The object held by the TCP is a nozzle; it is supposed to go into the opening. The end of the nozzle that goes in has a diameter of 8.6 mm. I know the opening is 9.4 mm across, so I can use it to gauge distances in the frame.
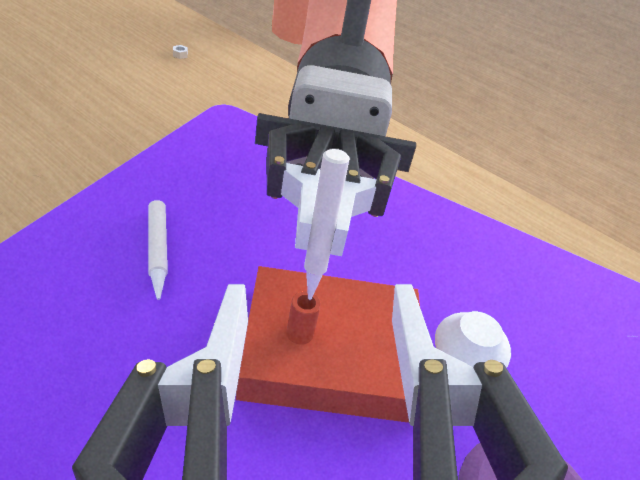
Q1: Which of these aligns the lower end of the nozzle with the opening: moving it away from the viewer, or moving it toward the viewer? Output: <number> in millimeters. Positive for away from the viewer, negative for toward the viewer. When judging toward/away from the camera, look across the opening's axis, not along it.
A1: 0

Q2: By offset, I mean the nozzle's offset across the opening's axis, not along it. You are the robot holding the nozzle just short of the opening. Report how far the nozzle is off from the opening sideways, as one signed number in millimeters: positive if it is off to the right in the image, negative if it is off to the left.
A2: +1 mm

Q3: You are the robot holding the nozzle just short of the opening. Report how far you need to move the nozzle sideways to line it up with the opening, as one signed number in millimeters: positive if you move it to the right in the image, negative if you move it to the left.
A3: -1 mm

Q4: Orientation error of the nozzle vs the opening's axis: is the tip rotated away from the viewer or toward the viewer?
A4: Toward

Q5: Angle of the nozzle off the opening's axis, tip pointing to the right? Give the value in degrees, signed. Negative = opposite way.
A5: 1
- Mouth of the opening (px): x=306, y=302
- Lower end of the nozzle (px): x=309, y=298
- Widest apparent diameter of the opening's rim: 19 px
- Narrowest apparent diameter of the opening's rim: 15 px
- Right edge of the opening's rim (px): x=315, y=304
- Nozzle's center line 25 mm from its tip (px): x=317, y=258
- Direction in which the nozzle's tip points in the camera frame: [-0.14, 0.78, 0.61]
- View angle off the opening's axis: 41°
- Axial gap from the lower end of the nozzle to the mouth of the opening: 4 mm
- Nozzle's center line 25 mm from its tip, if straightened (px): x=317, y=261
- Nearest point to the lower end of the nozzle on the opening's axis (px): x=307, y=297
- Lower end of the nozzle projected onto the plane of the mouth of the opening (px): x=308, y=303
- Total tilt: 5°
